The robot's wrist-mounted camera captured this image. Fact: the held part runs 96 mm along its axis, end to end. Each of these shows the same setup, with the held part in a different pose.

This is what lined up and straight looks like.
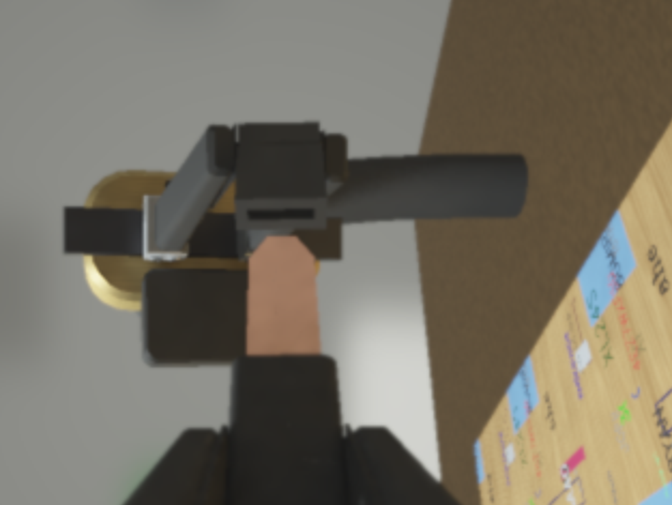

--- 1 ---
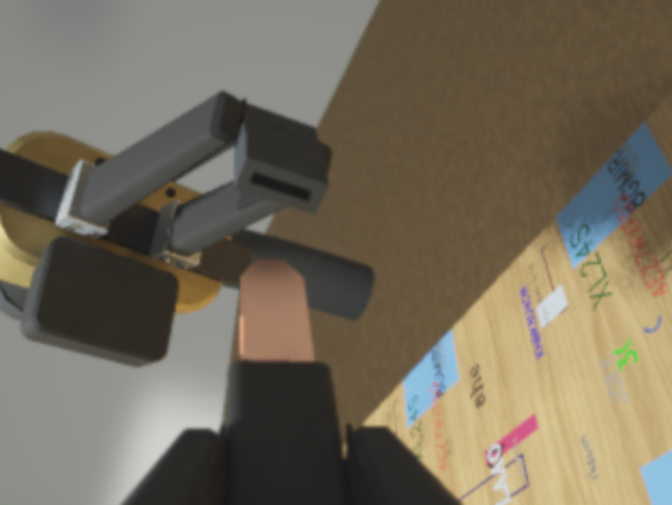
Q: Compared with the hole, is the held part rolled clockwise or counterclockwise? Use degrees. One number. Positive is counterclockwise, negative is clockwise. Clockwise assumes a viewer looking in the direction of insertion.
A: +16.8
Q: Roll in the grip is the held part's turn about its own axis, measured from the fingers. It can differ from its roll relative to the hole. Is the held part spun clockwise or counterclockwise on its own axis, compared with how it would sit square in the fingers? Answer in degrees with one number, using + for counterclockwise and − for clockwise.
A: -5.3
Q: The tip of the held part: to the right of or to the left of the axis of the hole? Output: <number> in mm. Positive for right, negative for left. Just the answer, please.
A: -5
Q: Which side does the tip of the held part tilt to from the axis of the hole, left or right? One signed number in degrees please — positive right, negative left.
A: +0.3
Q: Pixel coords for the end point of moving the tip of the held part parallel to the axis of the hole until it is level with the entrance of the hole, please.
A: (267, 223)
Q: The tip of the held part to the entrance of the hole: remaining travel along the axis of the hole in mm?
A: 17 mm

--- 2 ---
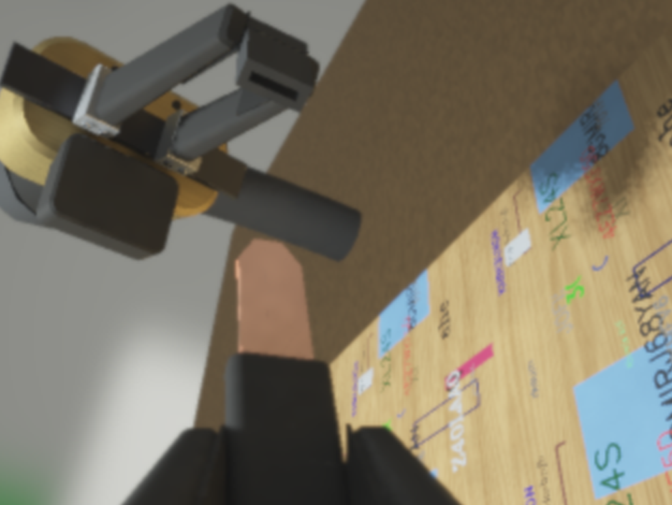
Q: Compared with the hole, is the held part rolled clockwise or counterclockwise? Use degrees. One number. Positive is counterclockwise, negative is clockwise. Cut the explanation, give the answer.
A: +11.9
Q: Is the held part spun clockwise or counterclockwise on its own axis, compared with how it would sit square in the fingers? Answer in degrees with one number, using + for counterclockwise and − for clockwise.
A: -13.9
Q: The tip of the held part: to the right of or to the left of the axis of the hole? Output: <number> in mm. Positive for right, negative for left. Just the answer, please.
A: -3
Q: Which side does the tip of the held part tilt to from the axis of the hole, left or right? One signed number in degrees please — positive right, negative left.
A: -2.2
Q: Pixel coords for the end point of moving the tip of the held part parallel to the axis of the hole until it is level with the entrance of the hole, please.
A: (265, 105)
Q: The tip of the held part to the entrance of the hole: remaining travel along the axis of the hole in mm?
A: 70 mm

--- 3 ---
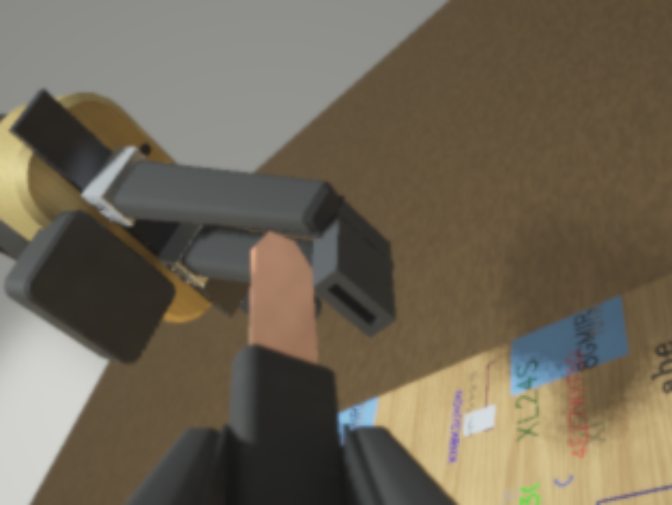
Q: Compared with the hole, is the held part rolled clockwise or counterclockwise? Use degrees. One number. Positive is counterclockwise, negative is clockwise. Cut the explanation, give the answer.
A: +15.2
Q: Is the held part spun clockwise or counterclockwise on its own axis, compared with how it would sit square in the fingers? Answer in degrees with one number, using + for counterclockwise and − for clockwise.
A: -28.2
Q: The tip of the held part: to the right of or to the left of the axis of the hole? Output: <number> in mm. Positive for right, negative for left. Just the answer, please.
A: -18
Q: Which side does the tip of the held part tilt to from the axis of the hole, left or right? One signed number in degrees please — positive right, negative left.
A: -5.6
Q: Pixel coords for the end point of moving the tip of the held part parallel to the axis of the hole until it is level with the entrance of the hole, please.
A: (281, 235)
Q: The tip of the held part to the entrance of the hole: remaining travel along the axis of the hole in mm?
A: 1 mm

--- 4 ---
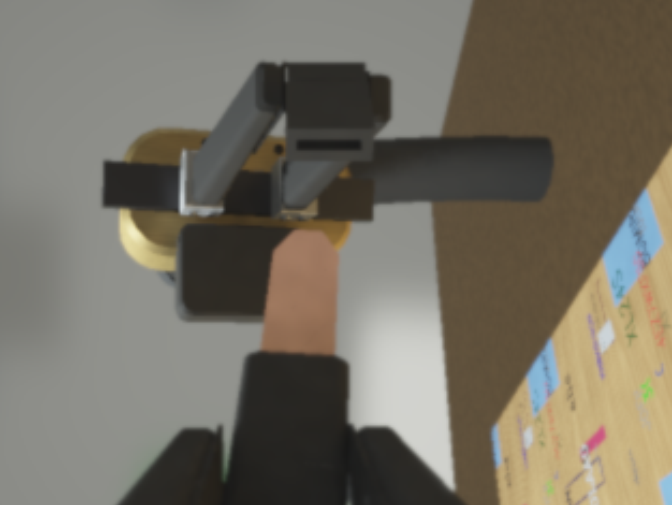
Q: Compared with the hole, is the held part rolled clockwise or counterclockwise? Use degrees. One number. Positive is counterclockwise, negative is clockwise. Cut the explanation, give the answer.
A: -0.1
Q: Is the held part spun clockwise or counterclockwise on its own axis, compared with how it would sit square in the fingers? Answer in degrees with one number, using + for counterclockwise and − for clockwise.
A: +0.1
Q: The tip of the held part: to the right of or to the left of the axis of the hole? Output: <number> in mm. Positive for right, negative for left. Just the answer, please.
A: -6
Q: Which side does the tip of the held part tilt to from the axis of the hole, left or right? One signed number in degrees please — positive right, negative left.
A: +3.9
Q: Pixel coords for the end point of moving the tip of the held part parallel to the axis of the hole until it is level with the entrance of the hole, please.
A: (306, 167)
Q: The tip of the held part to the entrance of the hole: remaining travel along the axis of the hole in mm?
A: 26 mm

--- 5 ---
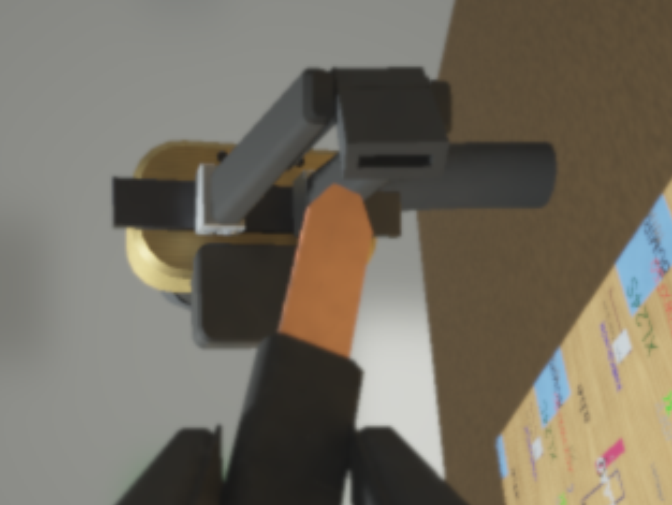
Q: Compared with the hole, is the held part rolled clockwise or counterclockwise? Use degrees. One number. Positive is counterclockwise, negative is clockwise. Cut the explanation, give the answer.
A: -25.2
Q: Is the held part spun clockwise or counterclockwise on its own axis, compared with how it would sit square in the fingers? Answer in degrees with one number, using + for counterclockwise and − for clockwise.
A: -23.4
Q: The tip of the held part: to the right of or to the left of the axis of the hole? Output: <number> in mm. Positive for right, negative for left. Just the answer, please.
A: -11
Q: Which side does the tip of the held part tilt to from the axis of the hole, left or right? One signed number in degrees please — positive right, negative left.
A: +16.1
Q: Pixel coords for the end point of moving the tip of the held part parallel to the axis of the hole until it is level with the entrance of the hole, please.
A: (343, 167)
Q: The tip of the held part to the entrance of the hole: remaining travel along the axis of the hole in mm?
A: 9 mm

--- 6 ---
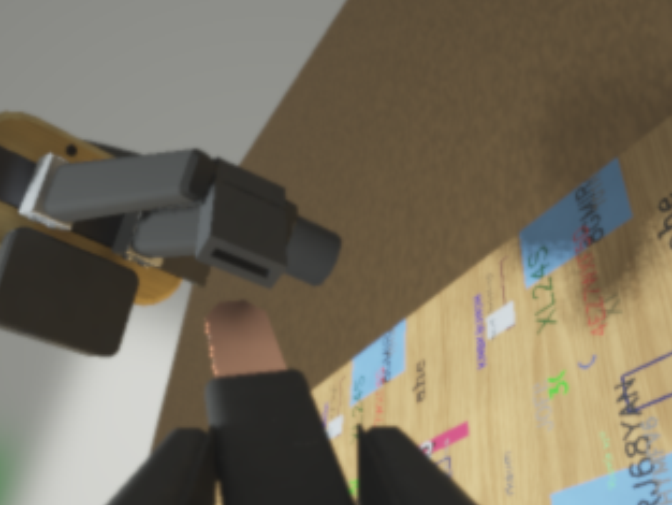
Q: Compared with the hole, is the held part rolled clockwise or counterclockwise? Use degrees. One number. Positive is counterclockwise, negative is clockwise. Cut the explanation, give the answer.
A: +27.7
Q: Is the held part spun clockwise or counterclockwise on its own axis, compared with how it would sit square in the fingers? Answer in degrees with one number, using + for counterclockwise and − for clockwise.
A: -0.3
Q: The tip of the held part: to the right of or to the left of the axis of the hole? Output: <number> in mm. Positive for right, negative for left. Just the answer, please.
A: -2
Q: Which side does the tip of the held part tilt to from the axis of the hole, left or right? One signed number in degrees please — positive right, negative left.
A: -8.4
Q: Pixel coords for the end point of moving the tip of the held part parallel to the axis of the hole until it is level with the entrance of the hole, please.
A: (233, 273)
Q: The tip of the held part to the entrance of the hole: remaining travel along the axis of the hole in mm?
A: 11 mm

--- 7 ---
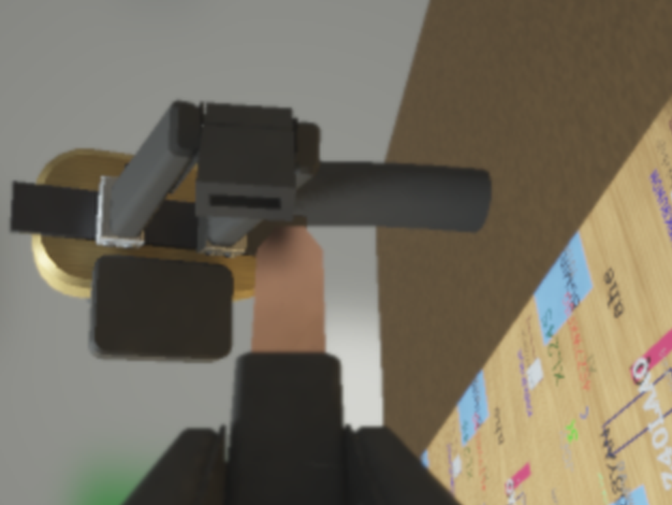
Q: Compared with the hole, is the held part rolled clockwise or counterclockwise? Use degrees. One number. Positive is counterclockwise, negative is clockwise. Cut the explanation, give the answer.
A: +5.3
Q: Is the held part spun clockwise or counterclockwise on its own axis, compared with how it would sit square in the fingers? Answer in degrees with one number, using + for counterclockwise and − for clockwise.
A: 0.0
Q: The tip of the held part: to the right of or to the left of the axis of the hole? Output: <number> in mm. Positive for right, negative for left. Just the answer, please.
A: +10
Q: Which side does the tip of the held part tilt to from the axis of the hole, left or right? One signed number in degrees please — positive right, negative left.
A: +1.8
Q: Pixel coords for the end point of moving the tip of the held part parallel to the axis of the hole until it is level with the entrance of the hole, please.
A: (290, 224)
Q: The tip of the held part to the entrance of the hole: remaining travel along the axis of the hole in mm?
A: 1 mm
